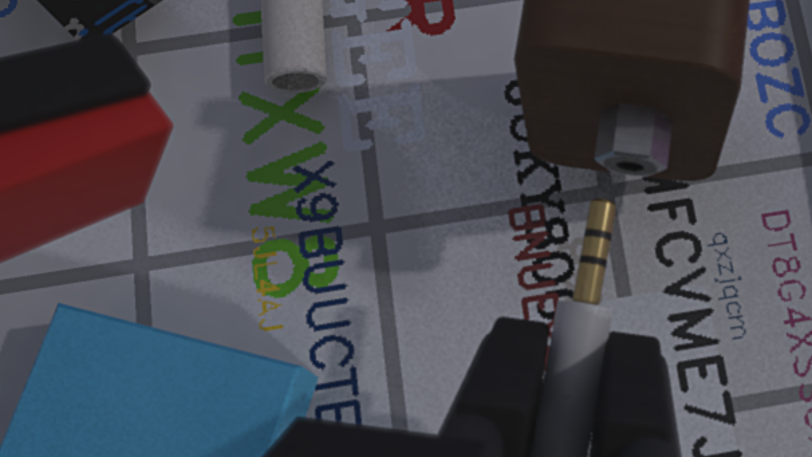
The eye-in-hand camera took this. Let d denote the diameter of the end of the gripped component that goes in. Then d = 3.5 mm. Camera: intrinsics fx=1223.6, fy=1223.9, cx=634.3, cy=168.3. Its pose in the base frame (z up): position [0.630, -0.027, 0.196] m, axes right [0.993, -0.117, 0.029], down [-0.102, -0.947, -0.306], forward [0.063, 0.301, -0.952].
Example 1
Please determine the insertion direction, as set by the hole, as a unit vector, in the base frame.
[0.24, 0.97, 0.00]

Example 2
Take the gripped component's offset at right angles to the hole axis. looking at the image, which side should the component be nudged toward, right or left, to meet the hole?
right

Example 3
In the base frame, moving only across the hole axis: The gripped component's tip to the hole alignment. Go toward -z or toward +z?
-z

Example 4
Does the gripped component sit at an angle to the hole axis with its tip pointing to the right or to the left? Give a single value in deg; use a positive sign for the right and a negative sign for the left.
2.4

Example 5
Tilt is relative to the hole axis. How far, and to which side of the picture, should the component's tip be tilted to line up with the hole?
2.4° to the left

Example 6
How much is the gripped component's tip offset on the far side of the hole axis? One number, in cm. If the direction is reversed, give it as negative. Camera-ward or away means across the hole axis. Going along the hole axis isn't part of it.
-0.34

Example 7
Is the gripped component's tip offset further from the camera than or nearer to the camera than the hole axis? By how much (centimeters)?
Nearer, 0.34 cm

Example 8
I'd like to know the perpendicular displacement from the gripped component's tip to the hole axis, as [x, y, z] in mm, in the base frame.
[2.7, -0.7, -3.4]

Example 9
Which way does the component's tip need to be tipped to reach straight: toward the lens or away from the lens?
Away from the lens, by 5.4°.

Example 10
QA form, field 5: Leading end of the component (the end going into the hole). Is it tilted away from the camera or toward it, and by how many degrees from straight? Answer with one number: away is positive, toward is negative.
-5.4°

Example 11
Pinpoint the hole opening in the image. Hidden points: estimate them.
(630, 166)

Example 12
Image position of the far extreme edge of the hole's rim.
(629, 170)

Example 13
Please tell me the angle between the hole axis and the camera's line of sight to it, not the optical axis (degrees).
72.0°

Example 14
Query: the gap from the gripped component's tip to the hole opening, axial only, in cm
0.63 cm

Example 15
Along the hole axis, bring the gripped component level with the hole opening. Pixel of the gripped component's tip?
(610, 155)

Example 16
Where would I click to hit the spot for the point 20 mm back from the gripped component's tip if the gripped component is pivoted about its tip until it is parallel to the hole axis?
(583, 351)
